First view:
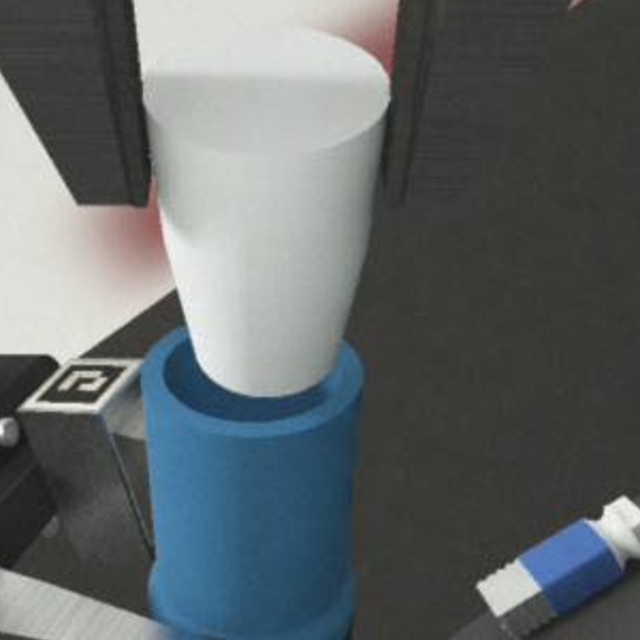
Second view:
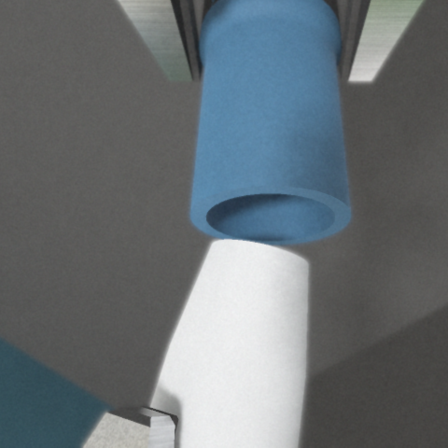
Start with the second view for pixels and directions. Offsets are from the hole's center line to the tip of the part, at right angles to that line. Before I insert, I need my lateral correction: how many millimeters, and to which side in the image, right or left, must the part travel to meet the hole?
1.8 mm, right

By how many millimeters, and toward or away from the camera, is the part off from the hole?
2.6 mm away from the camera.

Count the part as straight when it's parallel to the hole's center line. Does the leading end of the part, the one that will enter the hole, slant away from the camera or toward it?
toward

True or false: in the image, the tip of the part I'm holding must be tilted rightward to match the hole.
False

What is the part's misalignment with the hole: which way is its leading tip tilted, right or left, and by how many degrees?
Right, 11 degrees

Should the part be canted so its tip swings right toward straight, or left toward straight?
Left
